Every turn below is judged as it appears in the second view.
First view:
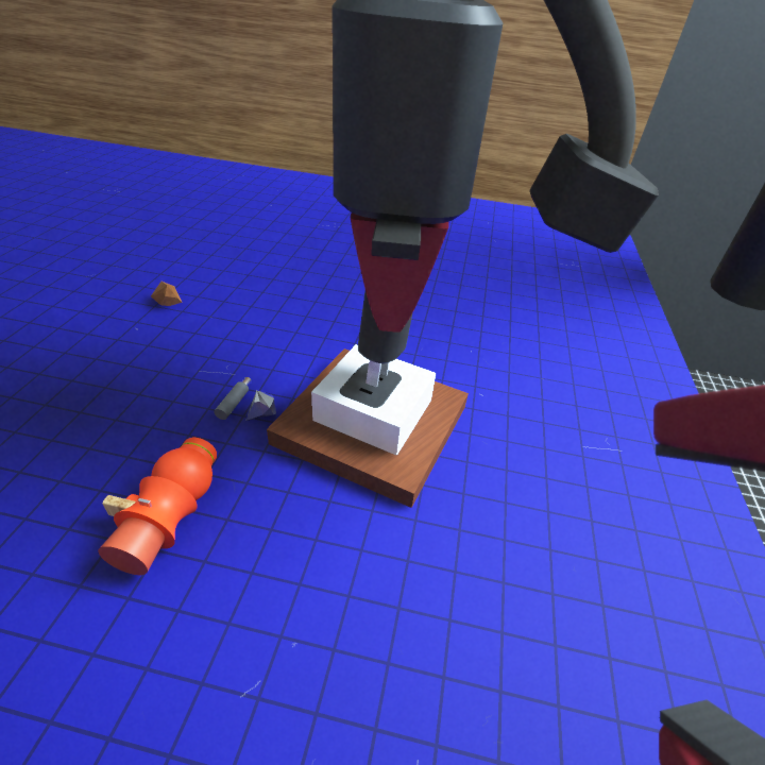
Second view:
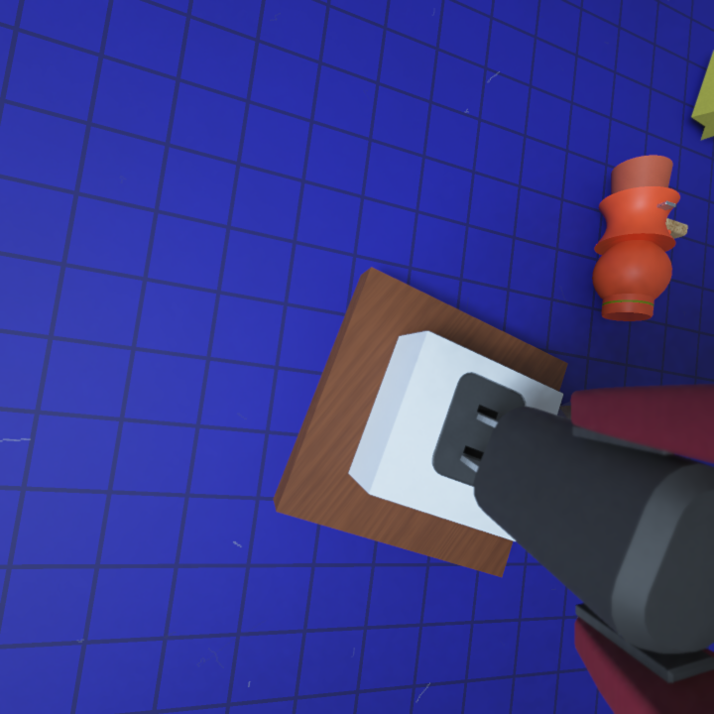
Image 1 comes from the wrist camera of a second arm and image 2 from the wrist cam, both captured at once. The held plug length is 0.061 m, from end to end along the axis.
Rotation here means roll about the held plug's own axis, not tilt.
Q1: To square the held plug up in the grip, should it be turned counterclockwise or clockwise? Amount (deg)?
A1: counterclockwise, 21°
